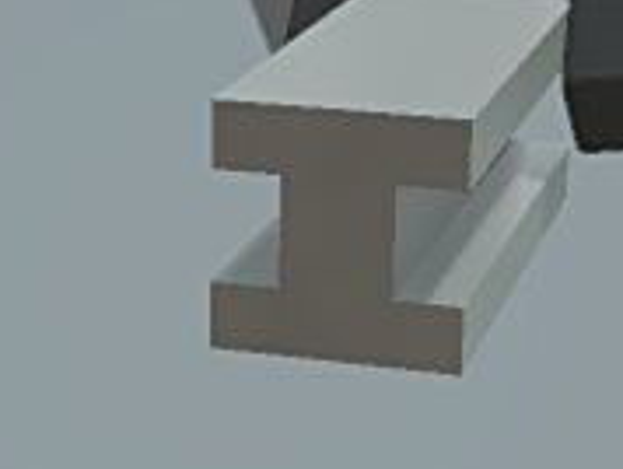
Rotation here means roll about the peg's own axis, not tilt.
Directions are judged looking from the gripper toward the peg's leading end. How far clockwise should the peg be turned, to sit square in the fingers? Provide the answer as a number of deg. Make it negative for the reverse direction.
9
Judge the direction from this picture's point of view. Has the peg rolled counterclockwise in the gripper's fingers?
no
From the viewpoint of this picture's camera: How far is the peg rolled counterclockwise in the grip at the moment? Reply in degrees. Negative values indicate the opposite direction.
-9
